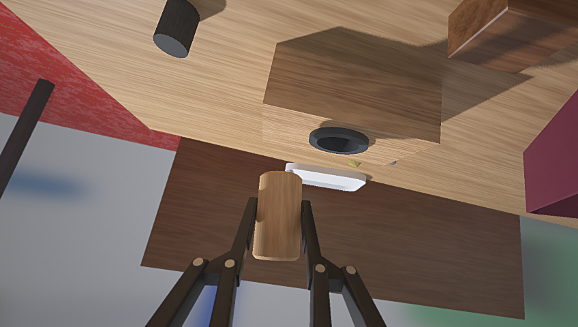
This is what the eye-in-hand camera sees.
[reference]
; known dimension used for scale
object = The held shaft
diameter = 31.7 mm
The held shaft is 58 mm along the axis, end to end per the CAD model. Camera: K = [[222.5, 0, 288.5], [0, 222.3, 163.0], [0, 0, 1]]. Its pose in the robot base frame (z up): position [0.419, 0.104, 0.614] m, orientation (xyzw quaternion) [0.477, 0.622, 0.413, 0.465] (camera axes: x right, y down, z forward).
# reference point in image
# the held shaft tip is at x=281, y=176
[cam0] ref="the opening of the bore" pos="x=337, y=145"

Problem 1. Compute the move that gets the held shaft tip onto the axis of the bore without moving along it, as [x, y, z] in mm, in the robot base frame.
[-4.0, 38.3, 0.0]
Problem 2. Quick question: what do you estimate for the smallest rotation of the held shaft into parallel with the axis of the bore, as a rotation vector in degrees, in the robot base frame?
[7, 6, 0]
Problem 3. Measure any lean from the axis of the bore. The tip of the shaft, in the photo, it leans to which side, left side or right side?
left
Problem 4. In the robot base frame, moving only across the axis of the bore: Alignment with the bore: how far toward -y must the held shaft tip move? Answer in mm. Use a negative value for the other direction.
-38.3
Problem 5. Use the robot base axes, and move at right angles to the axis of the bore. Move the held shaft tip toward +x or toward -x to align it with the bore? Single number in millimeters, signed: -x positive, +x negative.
4.0
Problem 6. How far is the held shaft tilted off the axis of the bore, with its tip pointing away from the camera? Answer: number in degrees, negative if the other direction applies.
5
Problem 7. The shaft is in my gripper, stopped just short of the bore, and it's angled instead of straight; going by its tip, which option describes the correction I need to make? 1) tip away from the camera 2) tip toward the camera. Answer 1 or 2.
2
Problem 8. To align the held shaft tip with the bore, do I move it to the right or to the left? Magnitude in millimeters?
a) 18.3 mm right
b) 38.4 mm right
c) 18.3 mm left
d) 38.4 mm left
b
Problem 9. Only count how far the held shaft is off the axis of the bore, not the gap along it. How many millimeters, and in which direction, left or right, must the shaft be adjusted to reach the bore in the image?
38.4 mm, right
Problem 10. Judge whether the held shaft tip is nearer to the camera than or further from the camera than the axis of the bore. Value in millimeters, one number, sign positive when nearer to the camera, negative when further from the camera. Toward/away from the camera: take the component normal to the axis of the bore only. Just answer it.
2.4
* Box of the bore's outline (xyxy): [316, 136, 359, 152]
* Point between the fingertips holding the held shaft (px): x=279, y=203
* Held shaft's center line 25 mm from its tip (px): x=279, y=209
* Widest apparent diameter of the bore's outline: 43 px
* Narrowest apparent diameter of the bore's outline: 14 px
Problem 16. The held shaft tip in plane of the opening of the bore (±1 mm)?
No
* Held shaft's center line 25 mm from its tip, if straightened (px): x=274, y=209
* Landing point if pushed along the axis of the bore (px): x=289, y=136
